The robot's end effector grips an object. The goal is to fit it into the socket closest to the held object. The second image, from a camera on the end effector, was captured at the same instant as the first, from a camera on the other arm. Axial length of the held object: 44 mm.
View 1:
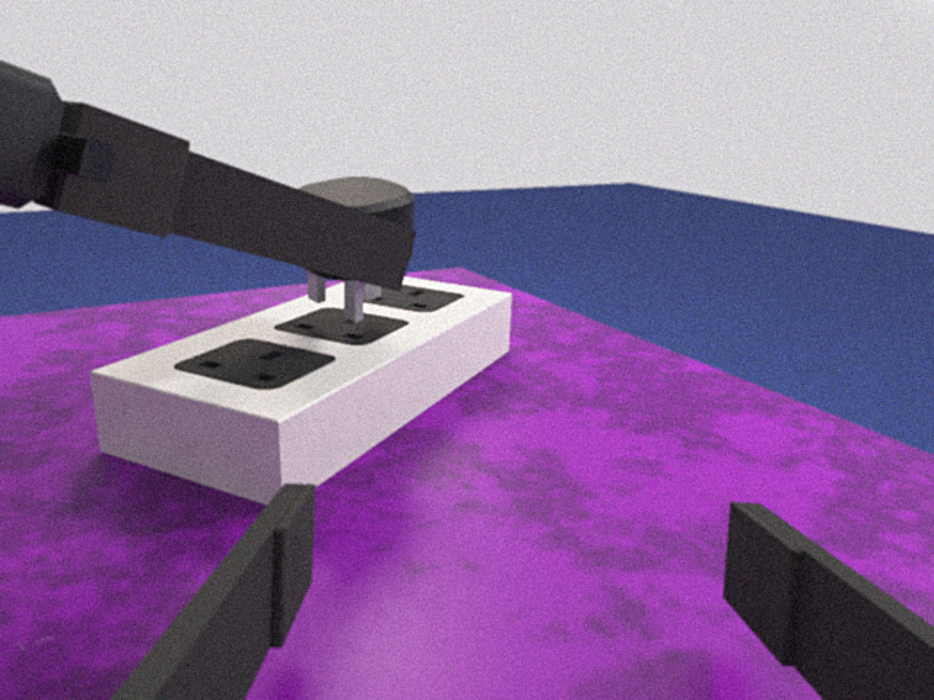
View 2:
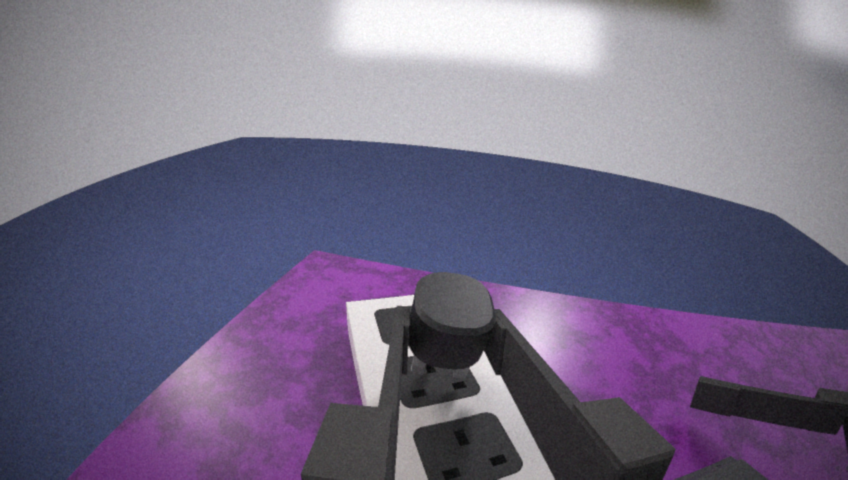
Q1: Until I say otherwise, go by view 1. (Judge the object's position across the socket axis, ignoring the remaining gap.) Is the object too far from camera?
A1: Yes

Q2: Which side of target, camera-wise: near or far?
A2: Far.

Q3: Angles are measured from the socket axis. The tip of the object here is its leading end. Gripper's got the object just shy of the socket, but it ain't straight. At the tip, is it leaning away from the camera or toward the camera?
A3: Away

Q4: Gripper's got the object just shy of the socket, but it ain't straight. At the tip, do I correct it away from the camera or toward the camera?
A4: Toward

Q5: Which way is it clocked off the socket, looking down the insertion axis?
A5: Clockwise

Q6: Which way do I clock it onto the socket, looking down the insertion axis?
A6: Counterclockwise

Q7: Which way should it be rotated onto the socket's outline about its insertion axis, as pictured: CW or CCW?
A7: CCW

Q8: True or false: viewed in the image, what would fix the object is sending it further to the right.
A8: False
